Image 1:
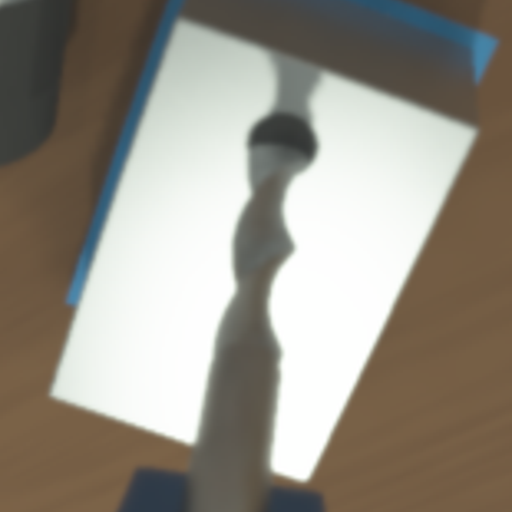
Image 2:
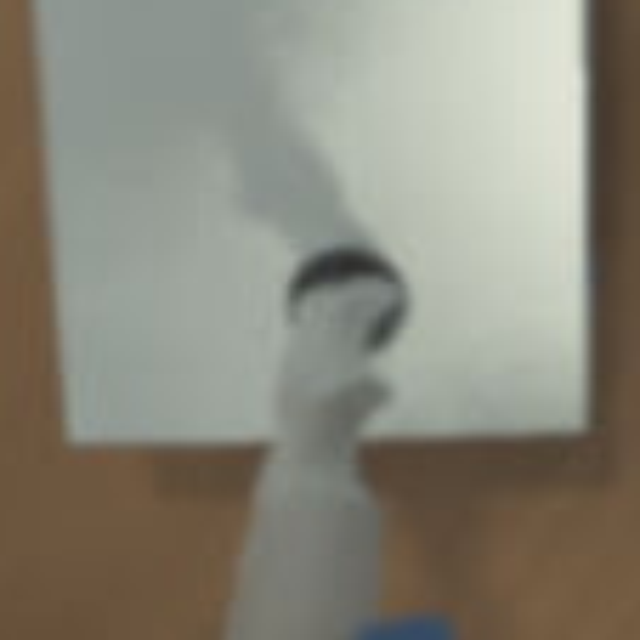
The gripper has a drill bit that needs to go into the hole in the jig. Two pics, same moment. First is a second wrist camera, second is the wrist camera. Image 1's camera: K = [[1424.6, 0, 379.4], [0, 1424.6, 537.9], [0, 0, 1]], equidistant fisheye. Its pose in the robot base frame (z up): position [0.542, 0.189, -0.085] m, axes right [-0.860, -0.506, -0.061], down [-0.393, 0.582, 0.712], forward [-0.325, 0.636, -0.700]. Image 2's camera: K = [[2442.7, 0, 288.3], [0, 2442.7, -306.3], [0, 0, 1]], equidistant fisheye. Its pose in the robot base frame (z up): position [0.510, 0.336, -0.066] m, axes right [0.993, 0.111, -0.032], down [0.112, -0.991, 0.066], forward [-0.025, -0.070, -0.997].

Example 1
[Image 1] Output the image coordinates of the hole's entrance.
x=282, y=145
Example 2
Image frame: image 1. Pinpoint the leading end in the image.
x=278, y=157
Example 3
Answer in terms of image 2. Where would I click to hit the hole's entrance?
x=347, y=304
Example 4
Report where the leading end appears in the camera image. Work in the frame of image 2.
x=346, y=302
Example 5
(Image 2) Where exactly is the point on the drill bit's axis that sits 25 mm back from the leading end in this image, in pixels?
x=330, y=428
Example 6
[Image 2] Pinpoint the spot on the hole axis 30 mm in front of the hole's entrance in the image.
x=343, y=485
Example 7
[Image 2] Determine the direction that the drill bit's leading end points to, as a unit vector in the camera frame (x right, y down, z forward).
[0.07, -0.09, 0.99]
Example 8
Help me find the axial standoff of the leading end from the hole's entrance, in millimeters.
1.8
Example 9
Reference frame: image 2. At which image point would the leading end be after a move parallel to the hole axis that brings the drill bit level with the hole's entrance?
x=347, y=293
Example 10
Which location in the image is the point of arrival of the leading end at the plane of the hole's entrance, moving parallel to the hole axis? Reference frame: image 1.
x=279, y=151
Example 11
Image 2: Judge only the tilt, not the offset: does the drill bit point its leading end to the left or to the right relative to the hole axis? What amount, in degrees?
2.1 degrees right
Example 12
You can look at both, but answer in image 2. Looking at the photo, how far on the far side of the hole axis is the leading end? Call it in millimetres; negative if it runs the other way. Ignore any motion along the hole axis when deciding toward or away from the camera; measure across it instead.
-0.9
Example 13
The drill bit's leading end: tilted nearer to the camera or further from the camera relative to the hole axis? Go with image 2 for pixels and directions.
further
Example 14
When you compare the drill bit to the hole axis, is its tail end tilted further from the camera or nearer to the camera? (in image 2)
nearer
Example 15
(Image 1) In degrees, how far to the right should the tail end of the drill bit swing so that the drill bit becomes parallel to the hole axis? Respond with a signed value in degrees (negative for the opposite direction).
-1.3
